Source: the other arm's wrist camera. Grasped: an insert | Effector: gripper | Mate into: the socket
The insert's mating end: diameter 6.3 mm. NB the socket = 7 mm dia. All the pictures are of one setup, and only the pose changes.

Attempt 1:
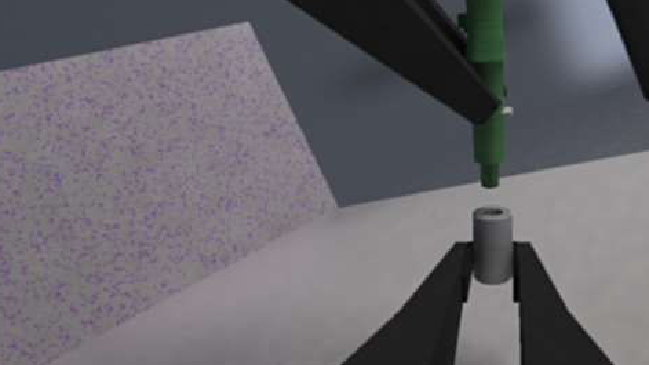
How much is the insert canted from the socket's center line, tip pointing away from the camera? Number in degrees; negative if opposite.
5
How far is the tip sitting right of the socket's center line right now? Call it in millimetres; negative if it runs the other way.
-0.7
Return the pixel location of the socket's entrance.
[492, 212]

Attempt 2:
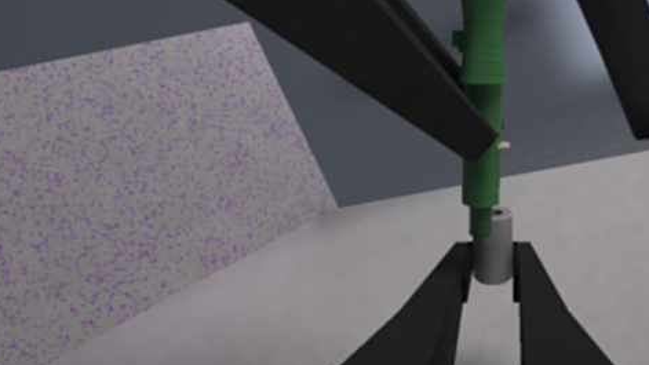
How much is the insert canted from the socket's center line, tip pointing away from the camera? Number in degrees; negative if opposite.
-3
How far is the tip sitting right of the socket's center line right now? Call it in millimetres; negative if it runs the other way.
-3.9
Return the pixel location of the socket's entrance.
[492, 212]

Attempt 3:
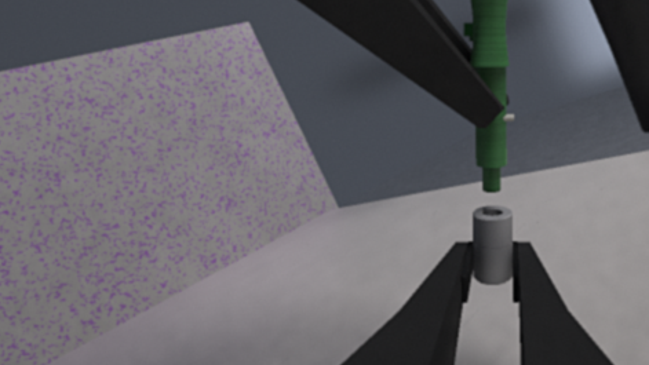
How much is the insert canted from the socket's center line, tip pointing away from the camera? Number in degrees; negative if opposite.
0
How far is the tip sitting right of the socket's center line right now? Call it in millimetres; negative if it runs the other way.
-0.2
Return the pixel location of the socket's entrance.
[492, 212]

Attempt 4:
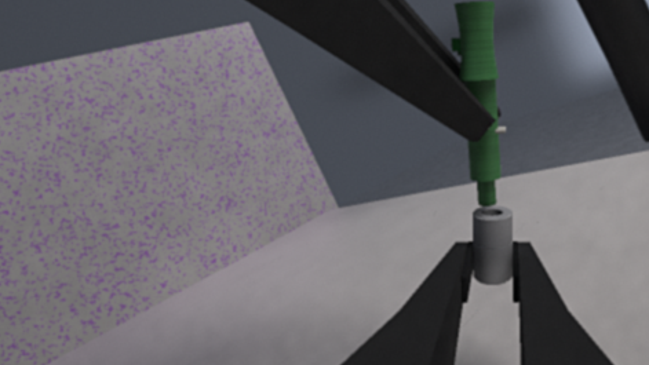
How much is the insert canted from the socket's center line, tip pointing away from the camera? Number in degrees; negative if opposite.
-2
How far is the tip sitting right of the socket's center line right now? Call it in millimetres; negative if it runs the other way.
-1.7
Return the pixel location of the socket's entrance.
[492, 212]
